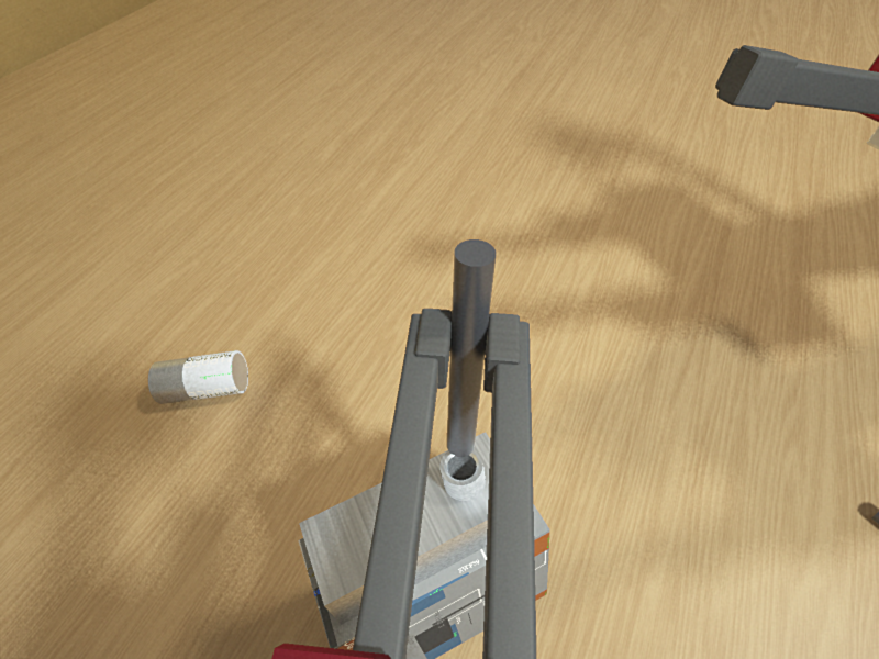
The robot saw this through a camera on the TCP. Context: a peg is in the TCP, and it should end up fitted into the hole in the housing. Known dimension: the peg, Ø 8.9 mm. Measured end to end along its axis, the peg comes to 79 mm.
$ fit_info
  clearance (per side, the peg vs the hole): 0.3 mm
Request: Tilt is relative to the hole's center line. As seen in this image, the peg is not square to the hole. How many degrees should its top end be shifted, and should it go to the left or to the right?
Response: 8 degrees, to the left
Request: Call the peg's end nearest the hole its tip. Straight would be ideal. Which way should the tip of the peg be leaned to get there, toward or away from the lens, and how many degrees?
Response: Toward the lens, 2°
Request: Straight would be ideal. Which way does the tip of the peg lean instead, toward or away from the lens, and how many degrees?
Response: Away from the lens, 2°
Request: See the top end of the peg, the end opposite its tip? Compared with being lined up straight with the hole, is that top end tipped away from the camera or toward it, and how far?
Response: Toward the camera, 2 degrees.
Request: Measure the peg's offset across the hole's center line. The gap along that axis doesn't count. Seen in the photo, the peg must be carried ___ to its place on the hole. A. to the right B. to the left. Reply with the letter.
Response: B
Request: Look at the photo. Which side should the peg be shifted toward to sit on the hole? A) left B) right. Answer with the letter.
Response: A
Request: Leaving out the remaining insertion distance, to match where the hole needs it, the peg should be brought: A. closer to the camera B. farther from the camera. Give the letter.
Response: A
